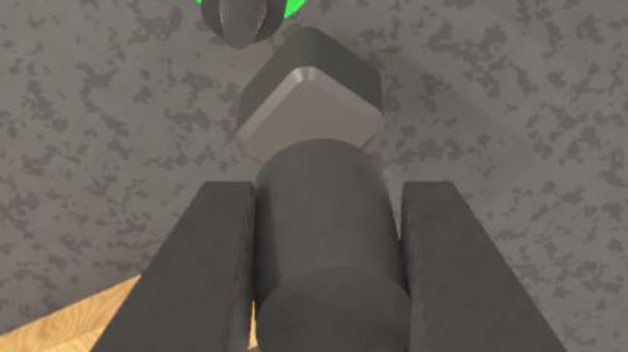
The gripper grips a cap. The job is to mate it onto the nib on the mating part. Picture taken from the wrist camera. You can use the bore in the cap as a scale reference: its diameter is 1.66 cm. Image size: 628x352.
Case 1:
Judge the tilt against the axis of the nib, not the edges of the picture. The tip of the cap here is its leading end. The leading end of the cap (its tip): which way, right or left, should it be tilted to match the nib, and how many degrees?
Right, 4°
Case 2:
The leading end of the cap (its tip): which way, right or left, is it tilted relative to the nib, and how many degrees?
Left, 4°
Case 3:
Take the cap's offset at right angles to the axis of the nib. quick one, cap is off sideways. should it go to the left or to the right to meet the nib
to the left
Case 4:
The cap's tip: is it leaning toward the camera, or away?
away
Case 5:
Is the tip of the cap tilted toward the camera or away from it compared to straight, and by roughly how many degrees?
Away from the camera, 2°
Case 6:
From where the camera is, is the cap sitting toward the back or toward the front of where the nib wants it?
back
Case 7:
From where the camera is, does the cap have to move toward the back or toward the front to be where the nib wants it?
front
